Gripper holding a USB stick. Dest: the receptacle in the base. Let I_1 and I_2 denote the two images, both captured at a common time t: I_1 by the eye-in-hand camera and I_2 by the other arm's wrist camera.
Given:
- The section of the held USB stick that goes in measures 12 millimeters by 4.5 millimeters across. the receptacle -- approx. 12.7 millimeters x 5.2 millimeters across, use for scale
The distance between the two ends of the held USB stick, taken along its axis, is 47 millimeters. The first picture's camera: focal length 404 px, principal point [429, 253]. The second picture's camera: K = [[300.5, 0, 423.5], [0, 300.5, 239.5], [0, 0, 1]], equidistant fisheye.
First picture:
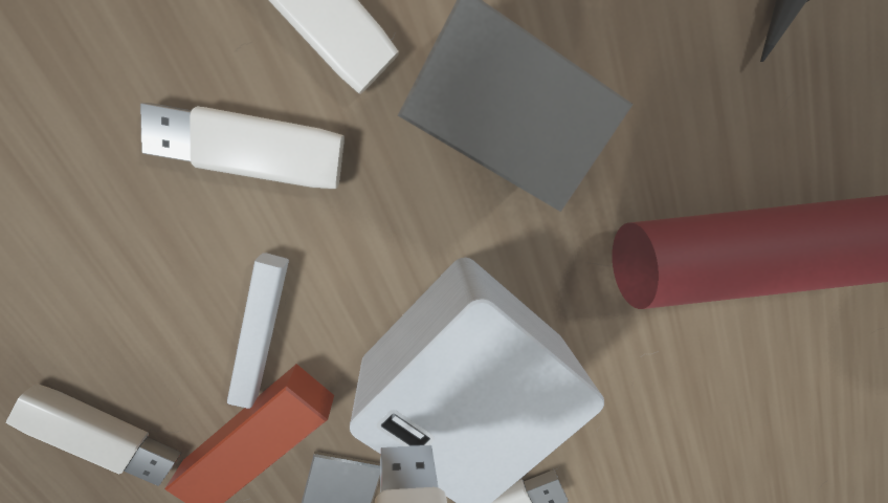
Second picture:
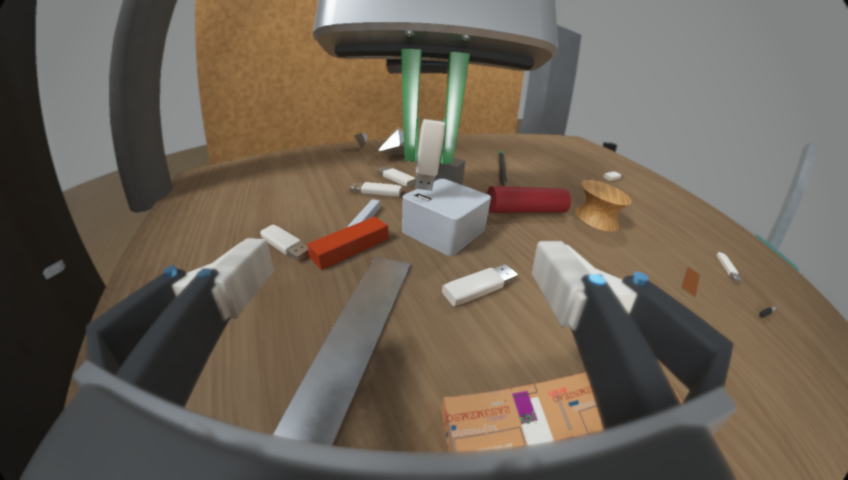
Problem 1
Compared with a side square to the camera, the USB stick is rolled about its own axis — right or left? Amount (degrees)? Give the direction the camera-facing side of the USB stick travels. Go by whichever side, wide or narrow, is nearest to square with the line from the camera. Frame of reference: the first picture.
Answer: Right, 6°
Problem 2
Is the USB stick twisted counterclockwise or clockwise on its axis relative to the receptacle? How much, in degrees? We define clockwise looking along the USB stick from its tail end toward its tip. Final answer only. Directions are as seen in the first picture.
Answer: Counterclockwise, 38°
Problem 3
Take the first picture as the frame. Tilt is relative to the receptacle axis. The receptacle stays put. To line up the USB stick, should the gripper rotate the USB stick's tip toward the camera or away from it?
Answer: Rotate the tip 3° away from the camera.
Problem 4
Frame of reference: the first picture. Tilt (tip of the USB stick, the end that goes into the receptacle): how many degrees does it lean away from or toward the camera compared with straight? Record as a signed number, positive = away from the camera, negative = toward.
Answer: -3°
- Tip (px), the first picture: [406, 452]
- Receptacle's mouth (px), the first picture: [405, 432]
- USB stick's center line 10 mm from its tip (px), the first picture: [409, 491]
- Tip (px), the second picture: [423, 188]
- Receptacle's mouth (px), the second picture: [423, 197]
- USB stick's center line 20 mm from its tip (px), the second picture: [427, 161]
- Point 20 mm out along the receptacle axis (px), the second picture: [424, 170]
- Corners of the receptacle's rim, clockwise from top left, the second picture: [413, 195], [418, 193], [432, 198], [427, 201]
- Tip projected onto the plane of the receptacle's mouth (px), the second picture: [423, 197]
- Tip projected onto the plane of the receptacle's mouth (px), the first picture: [406, 431]
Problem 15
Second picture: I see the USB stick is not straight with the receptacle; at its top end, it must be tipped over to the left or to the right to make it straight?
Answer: It must be tipped to the left.
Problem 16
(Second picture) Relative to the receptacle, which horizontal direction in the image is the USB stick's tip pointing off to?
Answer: Left
